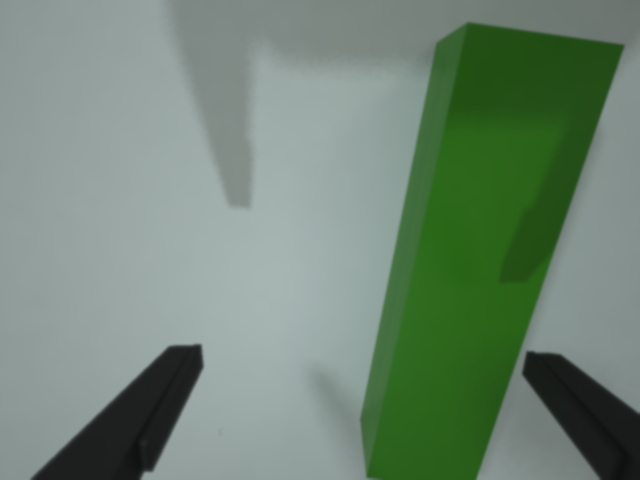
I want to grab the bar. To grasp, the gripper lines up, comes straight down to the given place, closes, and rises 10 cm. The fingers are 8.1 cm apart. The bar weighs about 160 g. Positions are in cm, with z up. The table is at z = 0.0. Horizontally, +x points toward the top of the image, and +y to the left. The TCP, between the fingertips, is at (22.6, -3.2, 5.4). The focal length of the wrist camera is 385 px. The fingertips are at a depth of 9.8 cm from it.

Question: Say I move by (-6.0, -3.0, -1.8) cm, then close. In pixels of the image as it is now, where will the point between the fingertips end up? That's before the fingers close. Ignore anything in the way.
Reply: (438, 477)

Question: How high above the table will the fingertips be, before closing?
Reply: 3.7 cm

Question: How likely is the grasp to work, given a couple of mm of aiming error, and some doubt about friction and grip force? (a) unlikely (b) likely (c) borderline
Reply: a

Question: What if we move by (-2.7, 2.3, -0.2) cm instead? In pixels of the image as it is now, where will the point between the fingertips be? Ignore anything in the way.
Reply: (277, 437)

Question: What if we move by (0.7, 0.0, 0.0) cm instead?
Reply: (363, 335)

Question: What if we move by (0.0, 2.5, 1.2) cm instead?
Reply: (255, 388)

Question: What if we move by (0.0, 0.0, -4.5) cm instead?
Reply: (351, 284)
